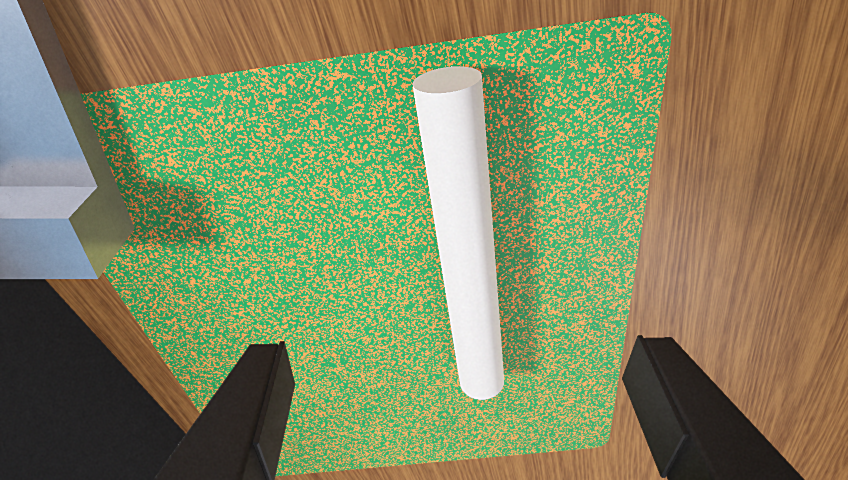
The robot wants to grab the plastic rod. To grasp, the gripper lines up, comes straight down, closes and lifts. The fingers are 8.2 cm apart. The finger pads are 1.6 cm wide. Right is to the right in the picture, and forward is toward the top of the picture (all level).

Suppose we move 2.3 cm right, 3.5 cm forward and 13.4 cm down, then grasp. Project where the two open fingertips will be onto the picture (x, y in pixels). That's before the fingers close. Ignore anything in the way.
(394, 42) and (594, 41)

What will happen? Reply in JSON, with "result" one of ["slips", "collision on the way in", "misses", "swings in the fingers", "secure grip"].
{"result": "misses"}

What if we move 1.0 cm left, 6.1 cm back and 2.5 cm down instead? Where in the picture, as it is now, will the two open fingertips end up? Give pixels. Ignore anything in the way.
(301, 418) and (534, 414)

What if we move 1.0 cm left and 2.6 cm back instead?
(268, 425) and (569, 419)

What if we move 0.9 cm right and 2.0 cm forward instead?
(316, 302) and (690, 296)

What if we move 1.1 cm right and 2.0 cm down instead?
(344, 303) and (644, 298)

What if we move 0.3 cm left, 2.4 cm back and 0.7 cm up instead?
(289, 446) and (604, 440)

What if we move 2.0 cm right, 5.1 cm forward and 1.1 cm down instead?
(363, 150) and (771, 145)

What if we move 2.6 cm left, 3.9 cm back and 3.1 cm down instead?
(247, 364) and (492, 359)

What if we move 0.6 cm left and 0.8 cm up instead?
(256, 390) and (613, 384)
